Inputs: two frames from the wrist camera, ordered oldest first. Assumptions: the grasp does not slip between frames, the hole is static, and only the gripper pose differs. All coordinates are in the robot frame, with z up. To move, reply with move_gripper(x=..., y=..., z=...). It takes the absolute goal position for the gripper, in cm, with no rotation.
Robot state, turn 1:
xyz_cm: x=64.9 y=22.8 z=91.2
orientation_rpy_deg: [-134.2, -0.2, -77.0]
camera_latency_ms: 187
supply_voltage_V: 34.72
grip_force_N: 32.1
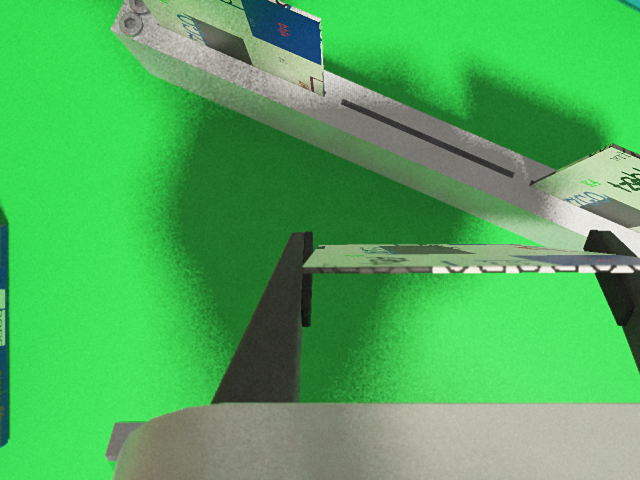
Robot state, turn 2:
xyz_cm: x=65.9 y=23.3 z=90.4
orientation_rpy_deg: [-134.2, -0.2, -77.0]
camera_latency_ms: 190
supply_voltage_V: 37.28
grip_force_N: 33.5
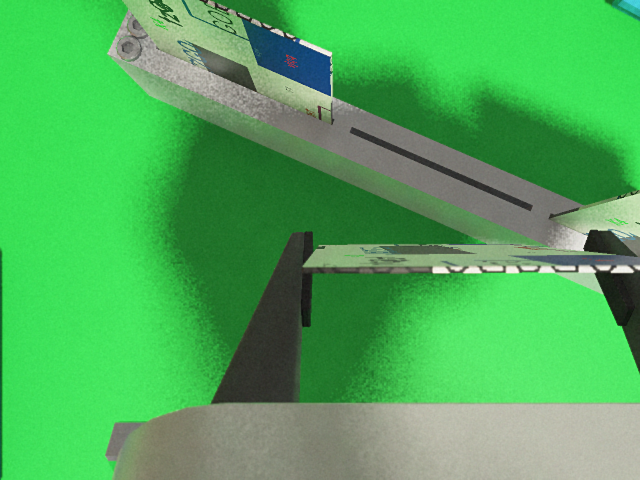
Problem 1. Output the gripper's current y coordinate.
23.3
